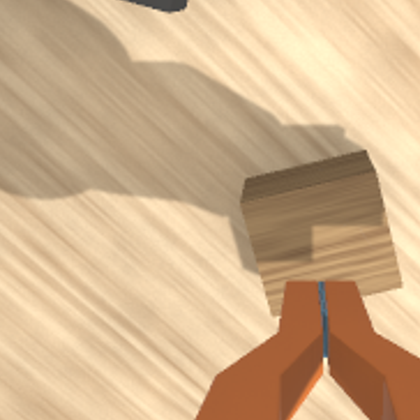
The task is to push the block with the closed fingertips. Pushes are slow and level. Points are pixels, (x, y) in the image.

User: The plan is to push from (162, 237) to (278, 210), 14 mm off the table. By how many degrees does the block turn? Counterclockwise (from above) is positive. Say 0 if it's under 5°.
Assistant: -23
